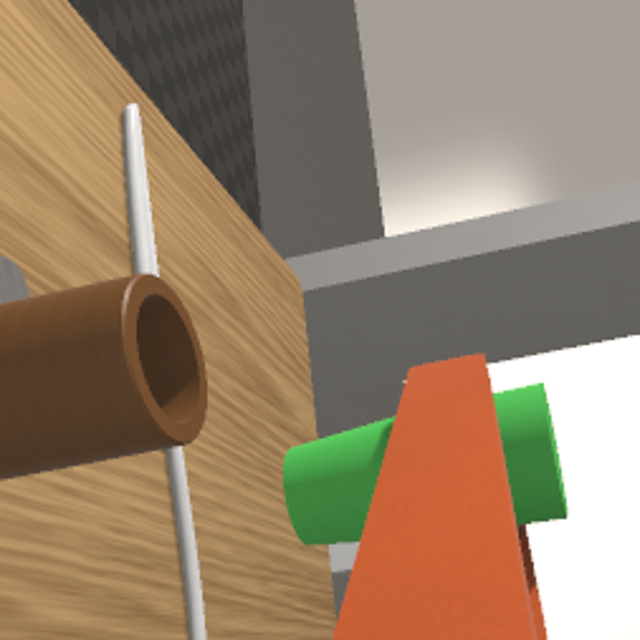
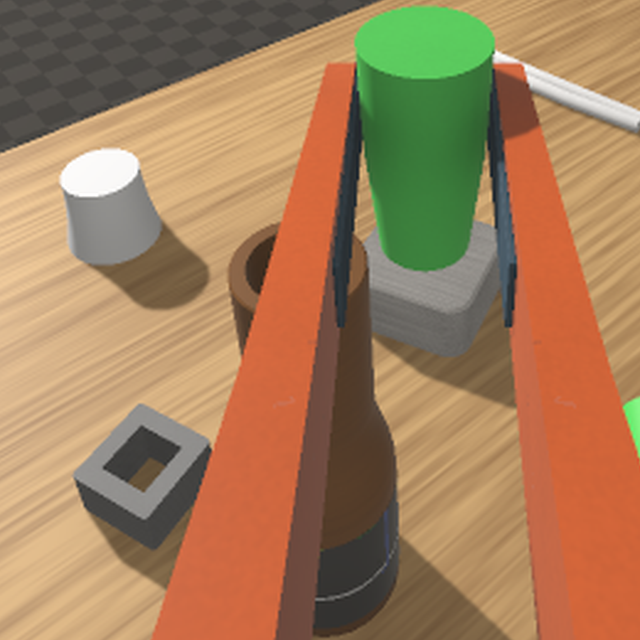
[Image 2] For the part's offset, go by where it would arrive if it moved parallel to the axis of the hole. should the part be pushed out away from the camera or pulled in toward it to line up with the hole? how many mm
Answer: pushed out away from the camera, 9.5 mm

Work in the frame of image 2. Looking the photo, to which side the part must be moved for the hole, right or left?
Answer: Left
